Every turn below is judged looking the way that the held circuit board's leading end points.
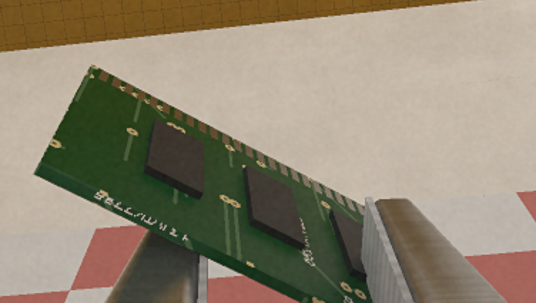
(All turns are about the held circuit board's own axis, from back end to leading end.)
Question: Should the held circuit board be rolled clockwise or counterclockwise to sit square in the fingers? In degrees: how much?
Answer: counterclockwise, 29°
